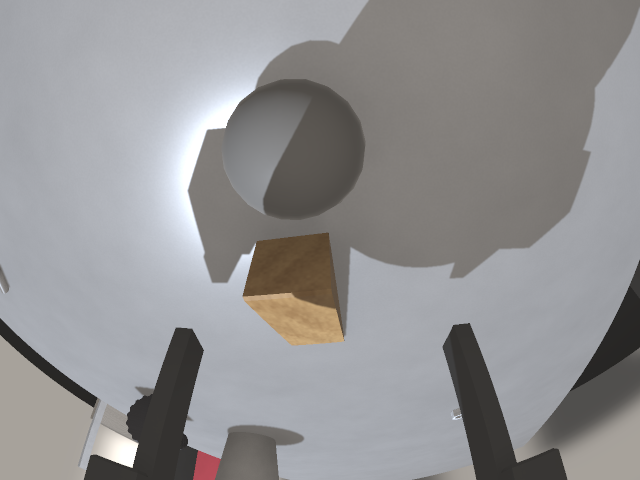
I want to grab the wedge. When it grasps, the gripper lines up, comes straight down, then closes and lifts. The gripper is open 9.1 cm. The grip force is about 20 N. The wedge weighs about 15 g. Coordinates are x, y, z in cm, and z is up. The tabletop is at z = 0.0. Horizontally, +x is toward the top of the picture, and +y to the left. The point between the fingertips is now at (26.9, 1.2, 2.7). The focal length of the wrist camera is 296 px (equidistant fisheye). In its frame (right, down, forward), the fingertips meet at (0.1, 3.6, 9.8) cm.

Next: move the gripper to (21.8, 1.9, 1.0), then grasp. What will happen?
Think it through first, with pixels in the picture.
Open fingertips: (222, 367) and (395, 367)
Their height above the table: 1.0 cm
Way in: clear.
Between the pads: nothing. They close 2.5 cm to the side of it.
Answer: The fingers miss it, and close on air.

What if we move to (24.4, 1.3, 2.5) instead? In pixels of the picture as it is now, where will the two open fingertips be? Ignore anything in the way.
(215, 367) and (426, 365)

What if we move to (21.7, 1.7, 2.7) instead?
(221, 395) and (404, 395)

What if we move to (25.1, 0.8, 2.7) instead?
(219, 364) and (442, 359)

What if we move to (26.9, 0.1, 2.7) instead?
(227, 342) and (474, 333)

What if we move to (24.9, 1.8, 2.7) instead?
(199, 365) and (418, 364)

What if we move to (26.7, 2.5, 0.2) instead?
(187, 294) and (399, 294)

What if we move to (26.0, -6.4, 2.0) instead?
(401, 340) and (565, 316)
